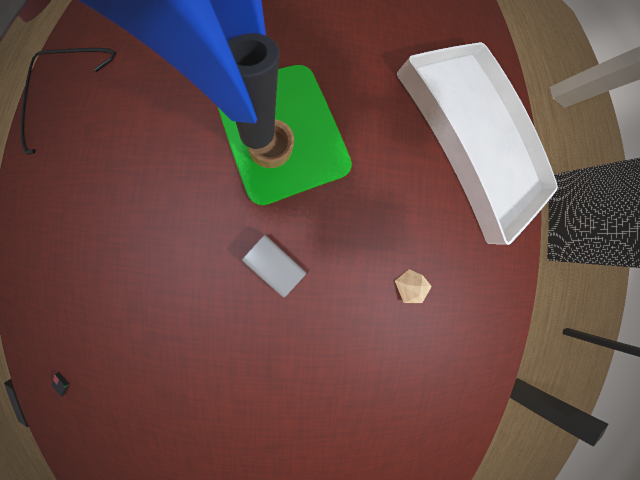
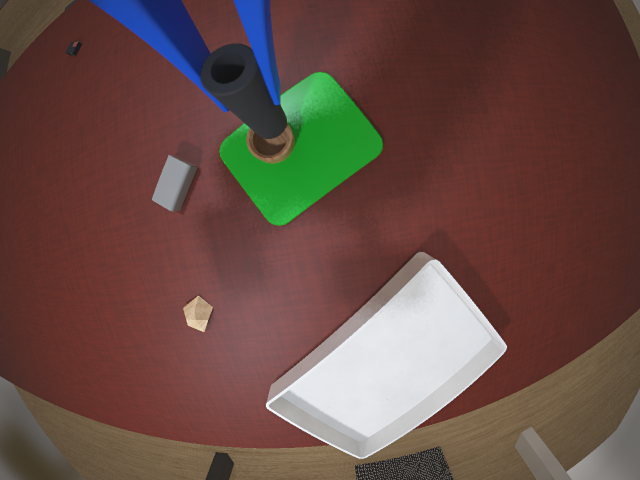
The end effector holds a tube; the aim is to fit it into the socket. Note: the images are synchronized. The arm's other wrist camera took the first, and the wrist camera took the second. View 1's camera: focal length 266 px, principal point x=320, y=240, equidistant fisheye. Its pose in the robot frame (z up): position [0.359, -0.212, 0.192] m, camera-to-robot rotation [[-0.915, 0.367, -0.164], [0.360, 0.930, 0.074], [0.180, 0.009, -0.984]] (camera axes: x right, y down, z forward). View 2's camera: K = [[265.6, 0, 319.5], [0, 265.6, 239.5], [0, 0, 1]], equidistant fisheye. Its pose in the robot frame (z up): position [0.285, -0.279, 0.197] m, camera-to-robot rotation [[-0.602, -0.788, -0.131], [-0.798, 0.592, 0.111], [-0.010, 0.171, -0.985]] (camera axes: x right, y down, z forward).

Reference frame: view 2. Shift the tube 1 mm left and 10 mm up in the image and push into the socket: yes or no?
No. That move goes the wrong way. Move the tube 1 mm left and 10 mm down in the image. Then slide it straight in.
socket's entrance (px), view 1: x=270, y=139
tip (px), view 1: x=256, y=132
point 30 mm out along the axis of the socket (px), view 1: x=271, y=121
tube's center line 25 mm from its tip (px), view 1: x=255, y=116
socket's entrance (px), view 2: x=269, y=137
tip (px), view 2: x=269, y=122
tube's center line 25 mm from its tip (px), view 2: x=261, y=111
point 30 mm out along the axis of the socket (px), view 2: x=258, y=127
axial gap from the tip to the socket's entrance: 3 mm
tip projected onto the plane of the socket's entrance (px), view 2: x=270, y=123
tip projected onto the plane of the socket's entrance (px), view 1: x=257, y=134
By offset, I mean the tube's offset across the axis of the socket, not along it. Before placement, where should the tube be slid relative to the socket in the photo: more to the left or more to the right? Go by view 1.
It should be slid more to the right.
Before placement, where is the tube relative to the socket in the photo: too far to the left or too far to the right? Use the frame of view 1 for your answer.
It's too far to the left.
